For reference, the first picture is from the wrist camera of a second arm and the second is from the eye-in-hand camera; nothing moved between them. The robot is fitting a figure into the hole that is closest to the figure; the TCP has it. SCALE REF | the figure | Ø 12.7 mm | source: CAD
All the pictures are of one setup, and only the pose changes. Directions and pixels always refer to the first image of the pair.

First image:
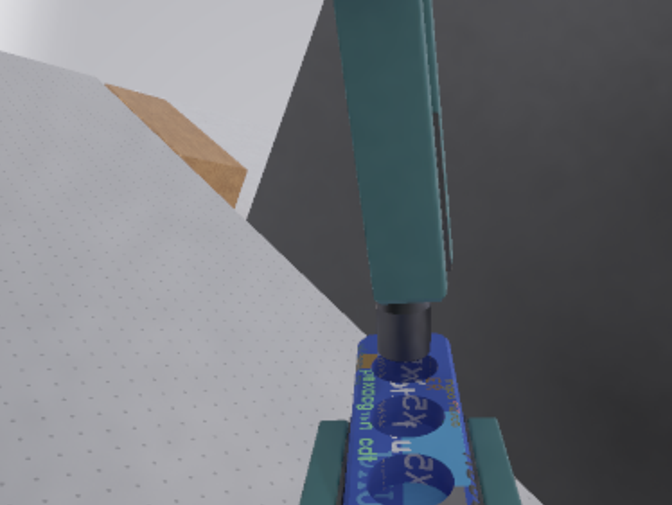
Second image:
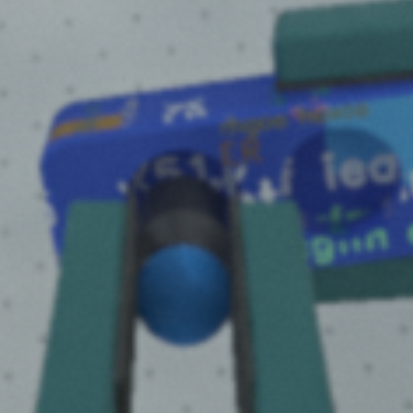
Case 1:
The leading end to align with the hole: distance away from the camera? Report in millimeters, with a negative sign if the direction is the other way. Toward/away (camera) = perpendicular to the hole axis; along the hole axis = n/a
0

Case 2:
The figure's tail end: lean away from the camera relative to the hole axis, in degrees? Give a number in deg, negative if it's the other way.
0.0

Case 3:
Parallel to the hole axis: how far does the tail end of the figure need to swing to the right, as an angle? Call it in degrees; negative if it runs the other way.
-0.2

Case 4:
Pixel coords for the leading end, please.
(404,350)

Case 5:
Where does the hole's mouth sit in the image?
(404,366)

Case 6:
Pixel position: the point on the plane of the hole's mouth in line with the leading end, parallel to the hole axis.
(404,366)

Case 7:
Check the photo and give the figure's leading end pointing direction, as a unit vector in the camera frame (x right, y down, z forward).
[0.03, 0.91, 0.42]

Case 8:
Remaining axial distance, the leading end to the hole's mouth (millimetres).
4 mm

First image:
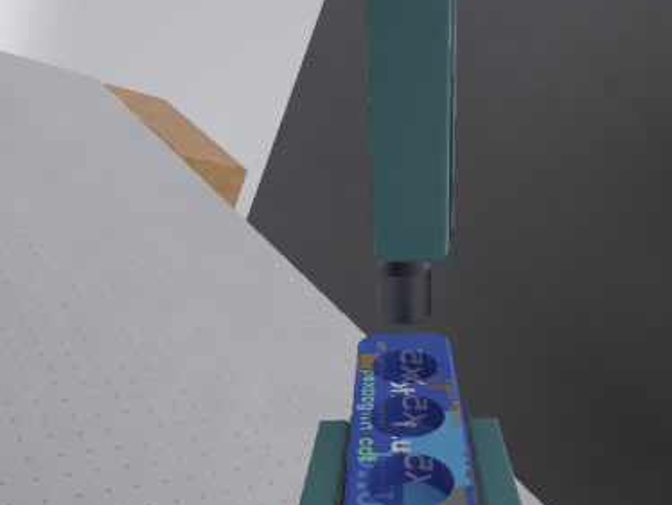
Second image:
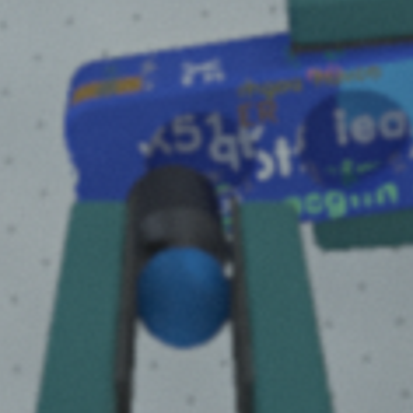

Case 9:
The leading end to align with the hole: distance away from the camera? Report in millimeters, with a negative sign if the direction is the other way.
-4

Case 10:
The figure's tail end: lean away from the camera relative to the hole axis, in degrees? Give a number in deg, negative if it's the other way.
-2.4

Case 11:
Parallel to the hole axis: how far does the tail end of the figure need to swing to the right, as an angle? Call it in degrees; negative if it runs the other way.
0.4

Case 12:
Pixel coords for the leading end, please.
(405,313)

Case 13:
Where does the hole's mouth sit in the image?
(404,366)

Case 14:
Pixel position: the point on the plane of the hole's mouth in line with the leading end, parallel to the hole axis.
(405,357)

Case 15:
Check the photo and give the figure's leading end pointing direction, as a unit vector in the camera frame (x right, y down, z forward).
[0.04, 0.89, 0.45]

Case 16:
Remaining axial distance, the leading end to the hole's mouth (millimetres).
12 mm

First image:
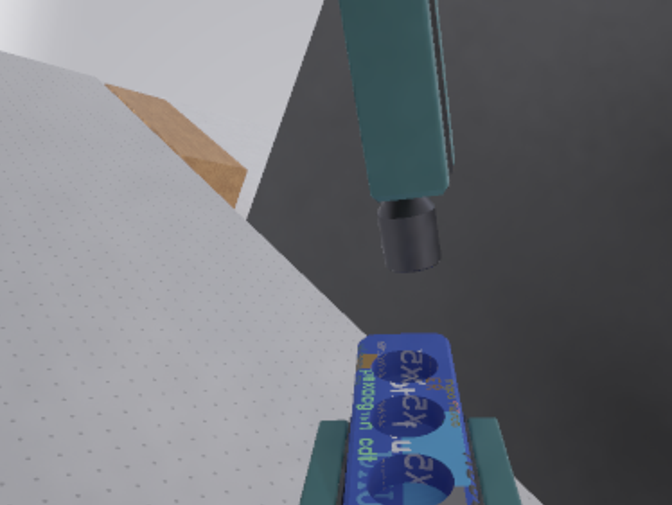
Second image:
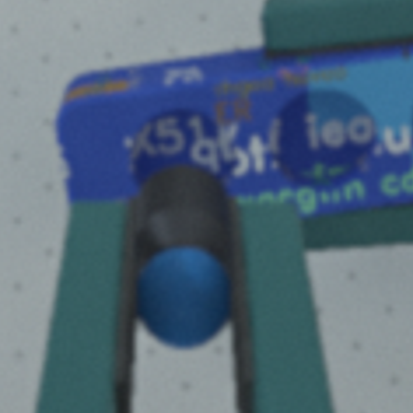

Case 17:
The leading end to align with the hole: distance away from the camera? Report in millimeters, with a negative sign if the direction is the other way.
0

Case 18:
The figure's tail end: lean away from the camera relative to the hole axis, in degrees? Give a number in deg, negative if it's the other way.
0.7

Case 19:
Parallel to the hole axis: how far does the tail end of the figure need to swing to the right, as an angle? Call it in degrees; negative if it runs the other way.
7.0

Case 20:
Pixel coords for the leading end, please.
(413,263)

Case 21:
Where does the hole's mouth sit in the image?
(404,366)

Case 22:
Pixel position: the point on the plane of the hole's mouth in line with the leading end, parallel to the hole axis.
(414,366)

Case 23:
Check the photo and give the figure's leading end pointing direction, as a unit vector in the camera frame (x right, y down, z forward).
[0.15, 0.90, 0.40]

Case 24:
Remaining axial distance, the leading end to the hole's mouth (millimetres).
27 mm

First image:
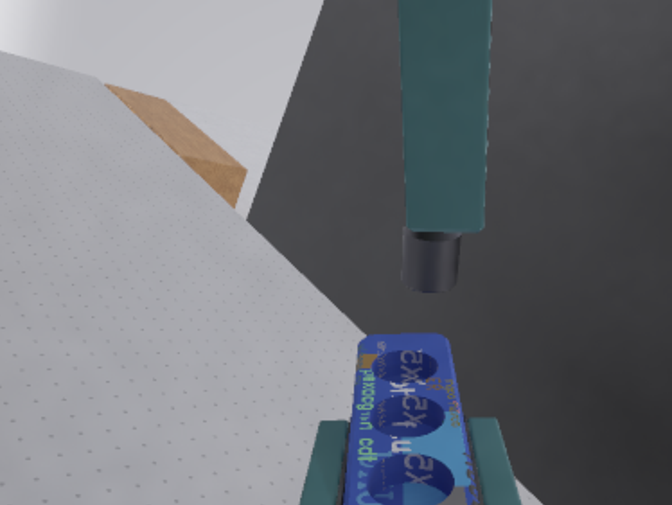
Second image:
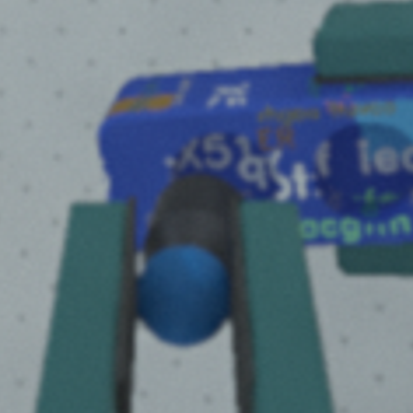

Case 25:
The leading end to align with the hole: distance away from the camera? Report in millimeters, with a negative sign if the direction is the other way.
1

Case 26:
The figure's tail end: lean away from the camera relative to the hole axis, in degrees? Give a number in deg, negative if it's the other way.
-3.6

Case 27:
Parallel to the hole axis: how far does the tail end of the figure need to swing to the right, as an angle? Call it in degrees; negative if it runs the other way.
-3.9

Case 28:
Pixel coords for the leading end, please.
(428,281)

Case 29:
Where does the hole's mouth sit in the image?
(404,366)

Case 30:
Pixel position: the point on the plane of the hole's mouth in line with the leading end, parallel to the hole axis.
(428,367)

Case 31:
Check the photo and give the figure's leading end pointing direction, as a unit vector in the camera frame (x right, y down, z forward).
[-0.04, 0.88, 0.48]

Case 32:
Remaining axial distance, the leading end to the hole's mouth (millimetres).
22 mm

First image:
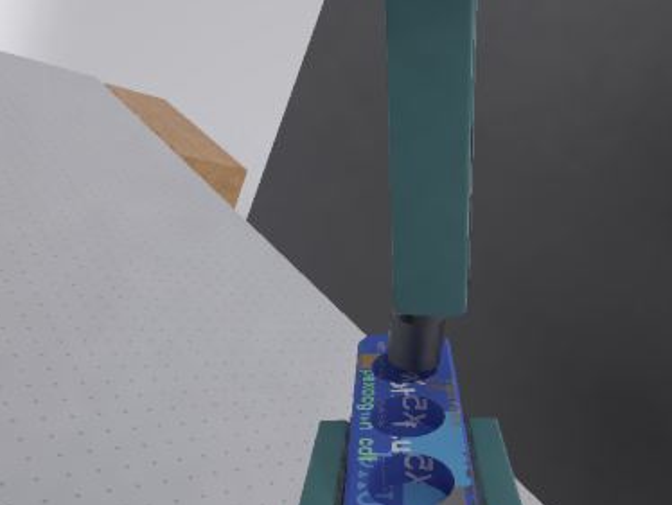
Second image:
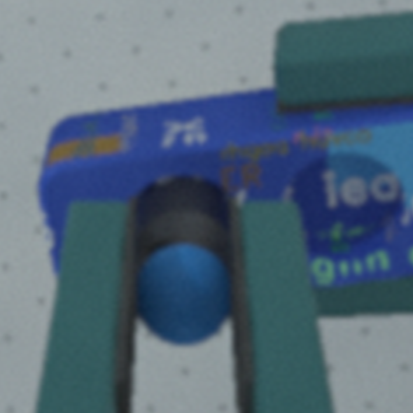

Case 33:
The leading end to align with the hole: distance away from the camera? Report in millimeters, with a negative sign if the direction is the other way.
0

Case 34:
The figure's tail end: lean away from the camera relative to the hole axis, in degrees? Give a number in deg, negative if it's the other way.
-0.7

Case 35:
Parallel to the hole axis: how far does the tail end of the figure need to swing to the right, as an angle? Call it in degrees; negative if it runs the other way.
-6.4

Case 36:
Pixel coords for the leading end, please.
(413,359)

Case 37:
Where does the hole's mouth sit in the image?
(404,366)

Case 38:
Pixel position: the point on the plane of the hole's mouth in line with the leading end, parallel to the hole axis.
(413,366)

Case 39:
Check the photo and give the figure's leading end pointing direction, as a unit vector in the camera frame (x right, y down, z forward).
[-0.08, 0.90, 0.43]

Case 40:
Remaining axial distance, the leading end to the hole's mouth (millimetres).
2 mm
